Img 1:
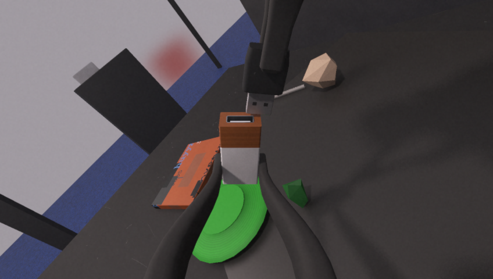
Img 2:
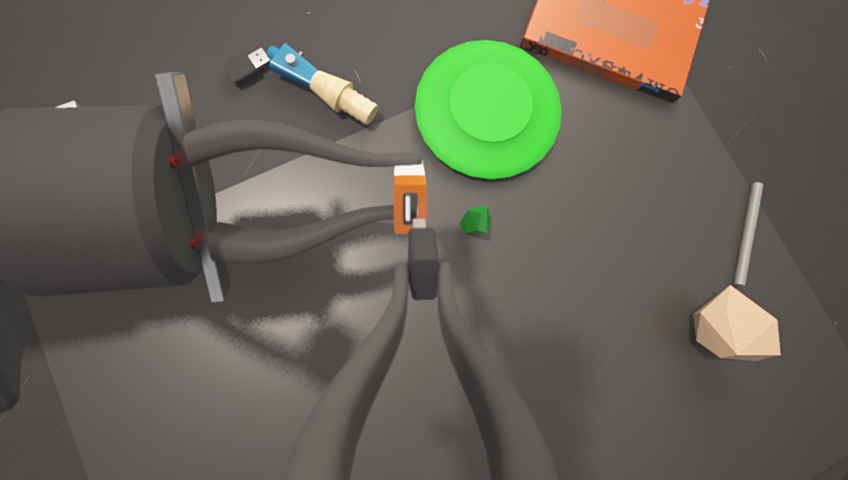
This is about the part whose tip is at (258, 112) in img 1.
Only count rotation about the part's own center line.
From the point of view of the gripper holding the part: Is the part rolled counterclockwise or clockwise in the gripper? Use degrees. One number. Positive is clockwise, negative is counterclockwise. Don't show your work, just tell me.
0.2
